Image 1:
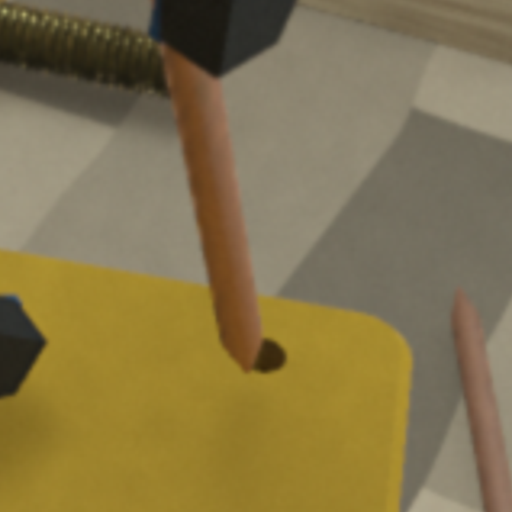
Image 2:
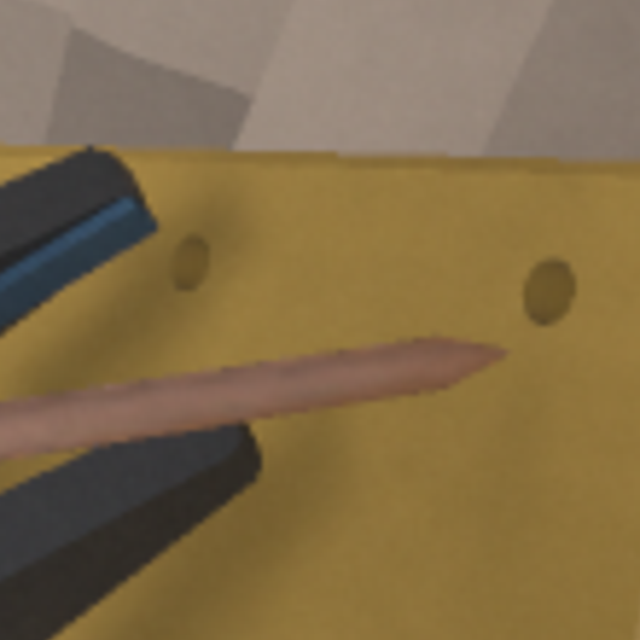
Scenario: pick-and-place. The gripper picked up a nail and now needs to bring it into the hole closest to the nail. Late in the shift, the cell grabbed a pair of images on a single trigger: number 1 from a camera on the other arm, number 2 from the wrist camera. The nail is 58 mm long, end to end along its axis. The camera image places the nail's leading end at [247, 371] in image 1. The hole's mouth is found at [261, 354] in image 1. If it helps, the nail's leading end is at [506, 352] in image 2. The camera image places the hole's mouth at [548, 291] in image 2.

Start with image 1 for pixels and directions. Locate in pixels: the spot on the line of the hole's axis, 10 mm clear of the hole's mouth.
[279, 256]

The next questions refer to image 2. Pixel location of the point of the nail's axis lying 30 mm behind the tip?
[57, 422]

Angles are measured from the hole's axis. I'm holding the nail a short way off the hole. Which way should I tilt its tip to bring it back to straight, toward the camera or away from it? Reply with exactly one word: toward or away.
away

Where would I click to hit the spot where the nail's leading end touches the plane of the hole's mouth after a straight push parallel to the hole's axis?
[525, 356]

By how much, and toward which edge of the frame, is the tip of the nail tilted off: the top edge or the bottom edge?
17.0° toward the top edge

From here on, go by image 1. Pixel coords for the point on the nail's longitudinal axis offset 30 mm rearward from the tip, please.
[200, 116]

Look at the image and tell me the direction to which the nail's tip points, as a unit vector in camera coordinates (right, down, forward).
[0.19, 0.52, 0.83]

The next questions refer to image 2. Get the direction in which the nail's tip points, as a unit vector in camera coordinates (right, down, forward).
[0.90, -0.17, 0.40]

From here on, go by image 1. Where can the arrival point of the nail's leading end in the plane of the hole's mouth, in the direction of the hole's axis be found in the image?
[244, 387]

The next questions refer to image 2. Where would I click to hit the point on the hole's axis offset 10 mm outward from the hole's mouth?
[434, 264]

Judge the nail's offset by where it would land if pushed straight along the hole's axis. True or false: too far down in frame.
True

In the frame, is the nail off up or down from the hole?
down

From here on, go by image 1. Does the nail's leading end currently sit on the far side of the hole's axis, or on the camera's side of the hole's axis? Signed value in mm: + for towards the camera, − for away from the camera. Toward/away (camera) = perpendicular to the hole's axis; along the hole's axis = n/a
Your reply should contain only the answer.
3.9

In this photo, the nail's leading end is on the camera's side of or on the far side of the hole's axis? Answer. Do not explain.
Camera's side
